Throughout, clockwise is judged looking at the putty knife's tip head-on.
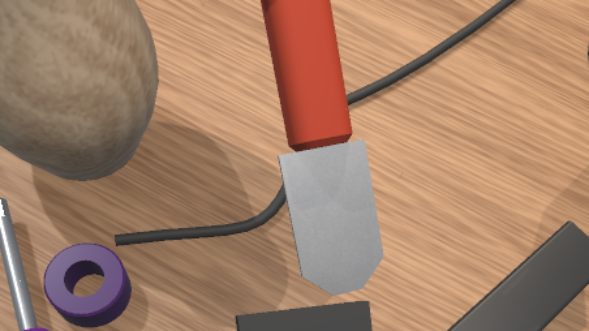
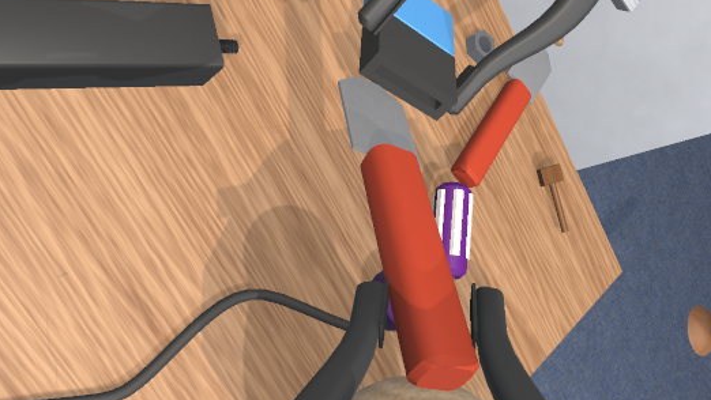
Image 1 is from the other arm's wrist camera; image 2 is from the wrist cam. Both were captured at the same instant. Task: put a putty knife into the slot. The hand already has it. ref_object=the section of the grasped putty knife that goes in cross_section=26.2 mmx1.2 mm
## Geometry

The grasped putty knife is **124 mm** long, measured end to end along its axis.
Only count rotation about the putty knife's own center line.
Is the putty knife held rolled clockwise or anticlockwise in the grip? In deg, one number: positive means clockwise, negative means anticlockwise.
-32
